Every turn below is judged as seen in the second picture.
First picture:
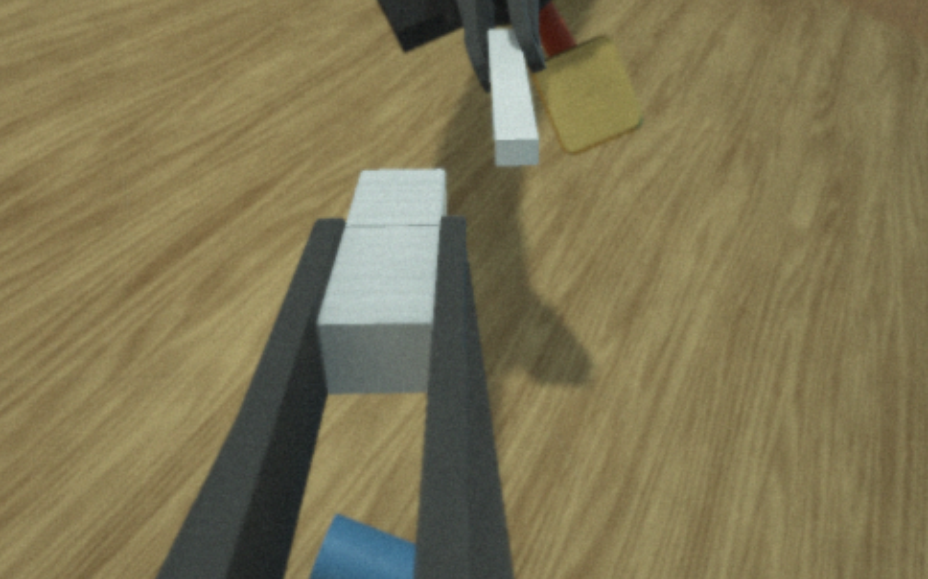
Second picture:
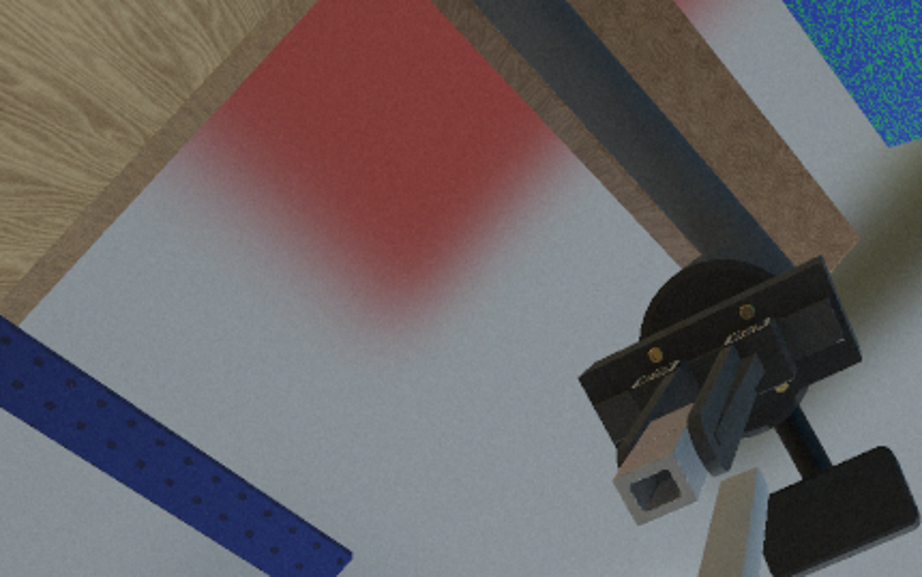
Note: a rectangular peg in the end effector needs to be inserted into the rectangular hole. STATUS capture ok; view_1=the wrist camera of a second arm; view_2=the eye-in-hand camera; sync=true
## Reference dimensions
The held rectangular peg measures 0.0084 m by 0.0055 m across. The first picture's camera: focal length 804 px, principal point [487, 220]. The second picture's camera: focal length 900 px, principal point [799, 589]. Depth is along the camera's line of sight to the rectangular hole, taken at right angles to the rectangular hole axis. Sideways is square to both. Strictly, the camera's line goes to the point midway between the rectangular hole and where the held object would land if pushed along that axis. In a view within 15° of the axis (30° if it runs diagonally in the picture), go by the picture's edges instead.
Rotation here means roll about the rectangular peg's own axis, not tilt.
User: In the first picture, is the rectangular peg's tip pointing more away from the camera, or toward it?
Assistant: Toward
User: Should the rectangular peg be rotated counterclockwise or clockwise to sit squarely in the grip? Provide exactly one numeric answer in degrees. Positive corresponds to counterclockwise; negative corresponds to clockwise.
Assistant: -22.0
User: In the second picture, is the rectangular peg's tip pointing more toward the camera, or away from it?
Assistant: Away
